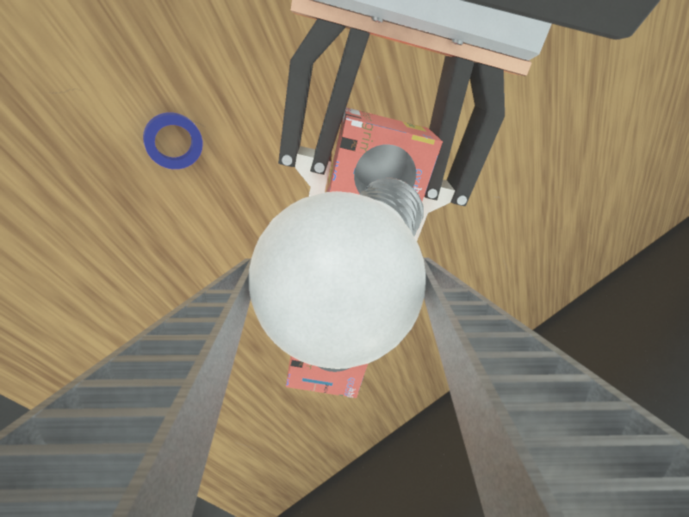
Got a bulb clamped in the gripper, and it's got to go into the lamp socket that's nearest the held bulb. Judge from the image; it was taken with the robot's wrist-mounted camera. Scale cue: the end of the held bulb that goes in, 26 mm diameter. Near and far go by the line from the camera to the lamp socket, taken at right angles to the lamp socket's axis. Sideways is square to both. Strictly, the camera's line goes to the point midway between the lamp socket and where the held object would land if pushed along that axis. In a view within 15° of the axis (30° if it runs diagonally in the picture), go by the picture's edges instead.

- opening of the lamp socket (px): (385, 176)
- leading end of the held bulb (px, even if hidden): (391, 209)
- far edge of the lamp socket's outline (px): (394, 203)
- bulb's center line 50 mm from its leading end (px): (344, 270)
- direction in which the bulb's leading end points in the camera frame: [0.35, -0.45, 0.82]
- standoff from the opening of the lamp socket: 28.6 mm
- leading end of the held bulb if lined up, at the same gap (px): (392, 197)
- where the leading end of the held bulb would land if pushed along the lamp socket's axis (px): (383, 186)

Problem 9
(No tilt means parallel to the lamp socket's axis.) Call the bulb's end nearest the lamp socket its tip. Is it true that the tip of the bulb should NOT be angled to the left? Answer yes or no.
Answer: no

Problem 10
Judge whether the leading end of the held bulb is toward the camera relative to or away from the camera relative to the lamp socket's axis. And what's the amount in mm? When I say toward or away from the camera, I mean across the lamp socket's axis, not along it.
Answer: away, 4.3 mm

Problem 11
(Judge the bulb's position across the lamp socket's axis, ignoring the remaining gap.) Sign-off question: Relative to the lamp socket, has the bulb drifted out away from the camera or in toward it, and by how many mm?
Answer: Out away from the camera, 4.3 mm

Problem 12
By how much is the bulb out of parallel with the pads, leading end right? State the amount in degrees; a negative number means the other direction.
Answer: 22
